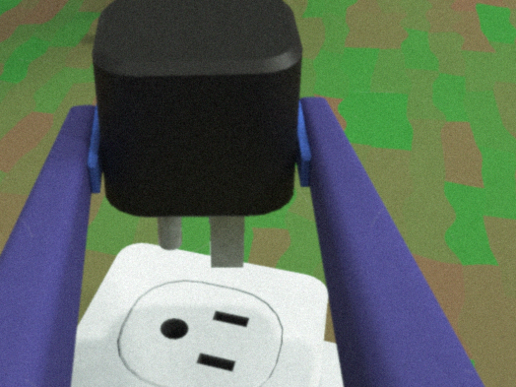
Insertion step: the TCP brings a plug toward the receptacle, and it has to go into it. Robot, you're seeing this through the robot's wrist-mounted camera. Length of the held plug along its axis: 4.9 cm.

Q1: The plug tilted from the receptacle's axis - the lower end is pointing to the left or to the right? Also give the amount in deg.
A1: 1° right
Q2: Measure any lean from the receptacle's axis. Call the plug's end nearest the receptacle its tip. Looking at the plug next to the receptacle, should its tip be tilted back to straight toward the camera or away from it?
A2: Its tip should be tilted back toward the camera.
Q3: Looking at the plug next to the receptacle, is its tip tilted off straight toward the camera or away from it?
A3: Its tip is tilted off away from the camera.
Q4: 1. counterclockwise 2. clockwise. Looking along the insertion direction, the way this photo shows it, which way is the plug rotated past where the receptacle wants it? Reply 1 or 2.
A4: 1
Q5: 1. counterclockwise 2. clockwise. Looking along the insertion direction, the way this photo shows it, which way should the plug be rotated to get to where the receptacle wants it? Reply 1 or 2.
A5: 2
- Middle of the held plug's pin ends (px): (199, 243)
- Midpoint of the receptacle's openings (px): (200, 334)
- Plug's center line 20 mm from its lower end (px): (198, 163)
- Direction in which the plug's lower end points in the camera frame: [0.04, 0.85, 0.52]
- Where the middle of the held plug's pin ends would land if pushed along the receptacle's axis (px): (200, 335)
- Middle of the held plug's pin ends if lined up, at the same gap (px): (199, 243)
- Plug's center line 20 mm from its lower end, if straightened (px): (199, 160)
